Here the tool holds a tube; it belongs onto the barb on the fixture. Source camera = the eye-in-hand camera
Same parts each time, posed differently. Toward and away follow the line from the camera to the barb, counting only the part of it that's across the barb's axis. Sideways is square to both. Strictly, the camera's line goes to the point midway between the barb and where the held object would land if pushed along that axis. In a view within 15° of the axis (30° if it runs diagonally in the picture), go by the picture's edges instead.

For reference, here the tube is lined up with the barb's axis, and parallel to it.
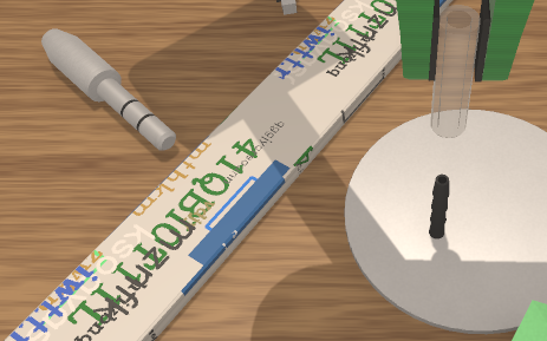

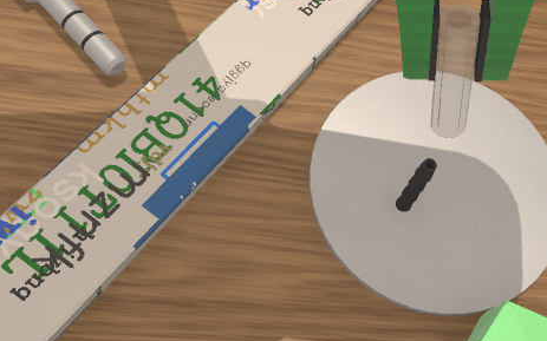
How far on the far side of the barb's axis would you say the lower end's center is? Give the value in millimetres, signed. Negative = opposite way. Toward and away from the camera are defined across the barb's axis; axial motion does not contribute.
2.8
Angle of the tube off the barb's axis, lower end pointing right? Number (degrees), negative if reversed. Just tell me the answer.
16
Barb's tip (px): [430, 164]
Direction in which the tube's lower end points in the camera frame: [-0.01, 0.58, 0.81]

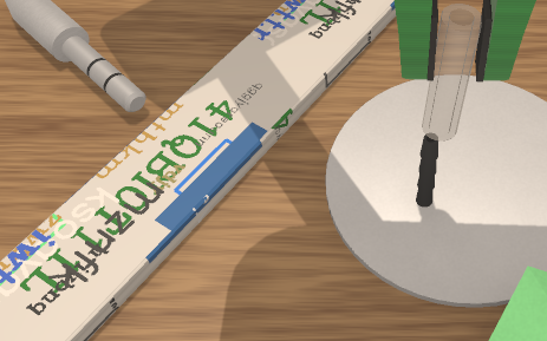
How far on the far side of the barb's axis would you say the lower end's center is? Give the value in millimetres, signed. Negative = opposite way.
-0.6
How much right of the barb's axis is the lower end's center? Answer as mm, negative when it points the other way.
1.5
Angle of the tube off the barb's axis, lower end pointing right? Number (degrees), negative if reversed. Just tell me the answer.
-3
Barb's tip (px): [431, 138]
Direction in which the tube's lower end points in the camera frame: [-0.09, 0.62, 0.78]

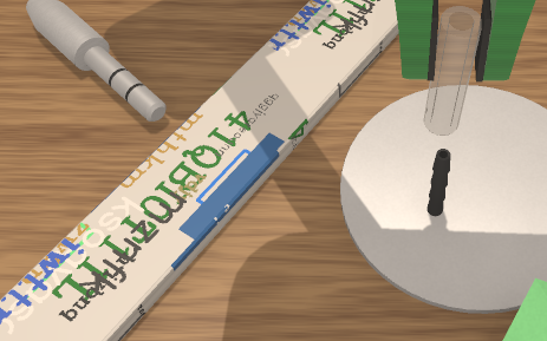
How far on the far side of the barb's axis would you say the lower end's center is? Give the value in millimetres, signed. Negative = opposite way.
-1.0
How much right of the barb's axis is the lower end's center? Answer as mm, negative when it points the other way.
-1.5
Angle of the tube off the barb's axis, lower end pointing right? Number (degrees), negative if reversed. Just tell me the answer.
-2
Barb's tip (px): [443, 154]
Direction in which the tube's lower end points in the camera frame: [-0.07, 0.55, 0.83]

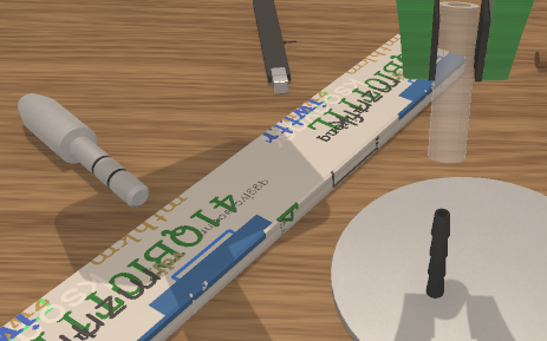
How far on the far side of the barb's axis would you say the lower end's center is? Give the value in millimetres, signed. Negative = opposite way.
2.6
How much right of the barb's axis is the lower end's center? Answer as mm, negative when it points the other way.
-0.2
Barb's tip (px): [442, 213]
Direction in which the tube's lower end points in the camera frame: [-0.06, 0.94, 0.34]

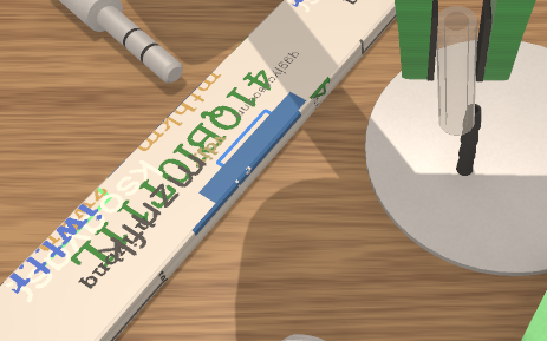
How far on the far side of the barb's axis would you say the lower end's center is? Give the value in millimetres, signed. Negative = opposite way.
-4.1
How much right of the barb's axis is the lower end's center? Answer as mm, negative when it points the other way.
-3.3
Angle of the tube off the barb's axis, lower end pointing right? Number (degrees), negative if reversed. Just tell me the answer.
4
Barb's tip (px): [474, 109]
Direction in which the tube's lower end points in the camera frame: [0.07, 0.55, 0.83]

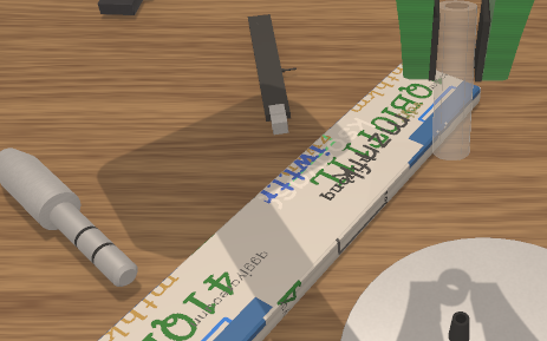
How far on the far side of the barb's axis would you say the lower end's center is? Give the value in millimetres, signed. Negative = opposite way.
30.6
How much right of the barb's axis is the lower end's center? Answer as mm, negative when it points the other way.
-4.9
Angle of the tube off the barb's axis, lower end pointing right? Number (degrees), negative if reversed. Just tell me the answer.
2
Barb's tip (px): [460, 318]
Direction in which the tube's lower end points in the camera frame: [-0.01, 0.89, 0.45]

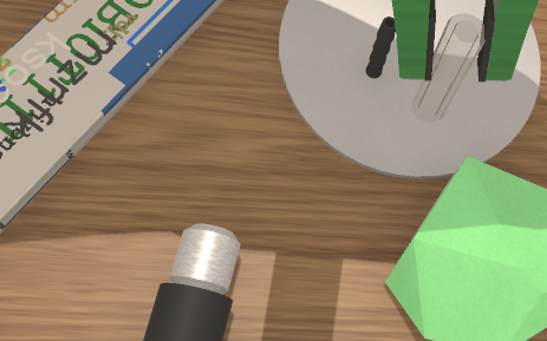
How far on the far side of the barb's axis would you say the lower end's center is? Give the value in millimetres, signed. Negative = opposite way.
-16.2
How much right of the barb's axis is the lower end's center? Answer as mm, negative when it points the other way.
14.9
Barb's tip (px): [389, 23]
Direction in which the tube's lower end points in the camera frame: [-0.18, 0.38, 0.91]
